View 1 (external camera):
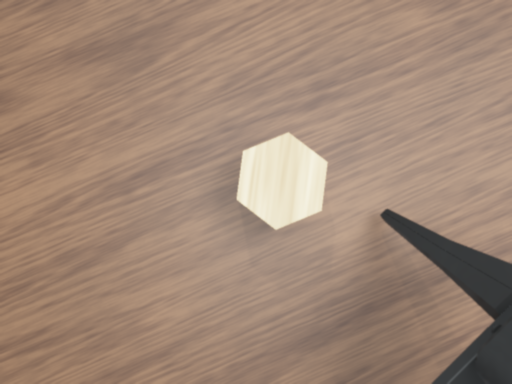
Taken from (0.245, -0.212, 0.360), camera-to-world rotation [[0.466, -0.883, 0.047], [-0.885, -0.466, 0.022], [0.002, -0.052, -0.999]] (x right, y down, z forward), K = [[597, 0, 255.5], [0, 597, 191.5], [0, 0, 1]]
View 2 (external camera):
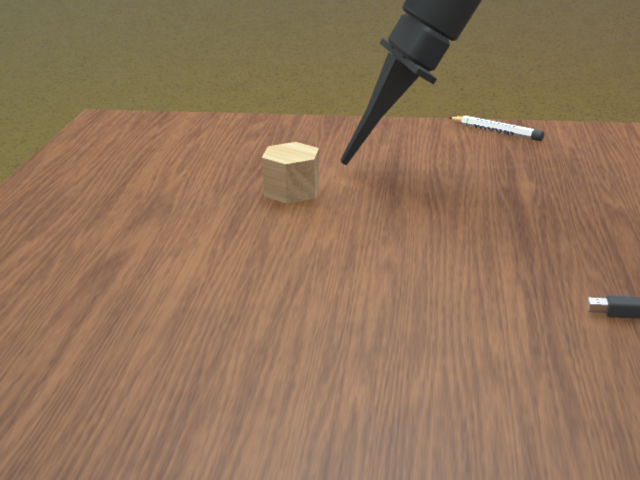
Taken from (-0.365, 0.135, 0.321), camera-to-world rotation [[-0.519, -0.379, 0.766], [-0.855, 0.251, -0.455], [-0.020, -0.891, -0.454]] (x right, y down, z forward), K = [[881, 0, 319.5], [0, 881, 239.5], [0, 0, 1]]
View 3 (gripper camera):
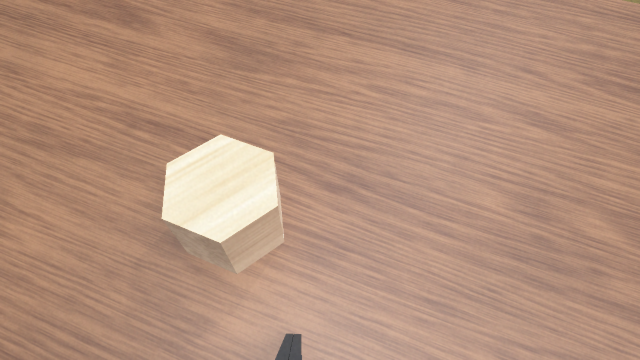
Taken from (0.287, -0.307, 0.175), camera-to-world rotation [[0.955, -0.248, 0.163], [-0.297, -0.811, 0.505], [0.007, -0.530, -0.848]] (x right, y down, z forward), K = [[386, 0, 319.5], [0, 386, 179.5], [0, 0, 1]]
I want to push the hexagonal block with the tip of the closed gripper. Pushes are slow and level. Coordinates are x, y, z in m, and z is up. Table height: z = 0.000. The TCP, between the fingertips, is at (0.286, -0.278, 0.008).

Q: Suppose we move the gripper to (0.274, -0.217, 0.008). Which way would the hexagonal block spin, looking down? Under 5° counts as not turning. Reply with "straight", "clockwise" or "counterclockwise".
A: straight
